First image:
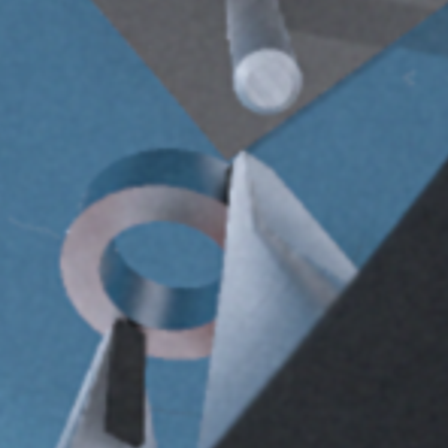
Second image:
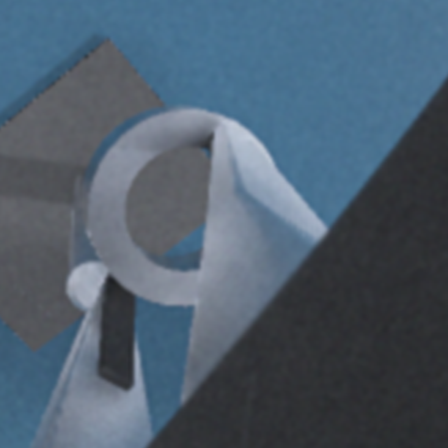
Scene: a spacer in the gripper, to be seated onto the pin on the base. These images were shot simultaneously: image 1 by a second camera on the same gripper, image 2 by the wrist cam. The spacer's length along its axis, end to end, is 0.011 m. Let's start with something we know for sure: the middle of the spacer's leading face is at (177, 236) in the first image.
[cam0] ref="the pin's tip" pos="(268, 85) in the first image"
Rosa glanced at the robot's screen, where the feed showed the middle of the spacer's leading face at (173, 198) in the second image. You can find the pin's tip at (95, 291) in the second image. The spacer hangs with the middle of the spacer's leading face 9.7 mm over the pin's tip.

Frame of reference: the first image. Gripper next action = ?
Swing the spacer's tail end 8° right and 9° closer to the camera, pivoting on its leading end. Shift the spacer 15.6 mm right and 20.7 mm closer to the camera. Then guide it straight on.
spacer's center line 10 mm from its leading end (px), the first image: (167, 275)
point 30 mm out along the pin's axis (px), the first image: (283, 156)
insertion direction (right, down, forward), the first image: [0.05, -0.42, 0.91]
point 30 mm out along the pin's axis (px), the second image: (95, 370)
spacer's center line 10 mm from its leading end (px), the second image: (186, 209)
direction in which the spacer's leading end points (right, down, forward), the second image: [-0.16, -0.15, 0.98]
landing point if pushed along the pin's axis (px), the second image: (169, 180)
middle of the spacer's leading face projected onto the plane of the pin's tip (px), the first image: (178, 210)
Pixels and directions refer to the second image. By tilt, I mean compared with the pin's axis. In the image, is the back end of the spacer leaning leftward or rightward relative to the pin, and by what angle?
Rightward, 8°
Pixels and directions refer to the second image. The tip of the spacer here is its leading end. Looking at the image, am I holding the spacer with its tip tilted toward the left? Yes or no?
Yes
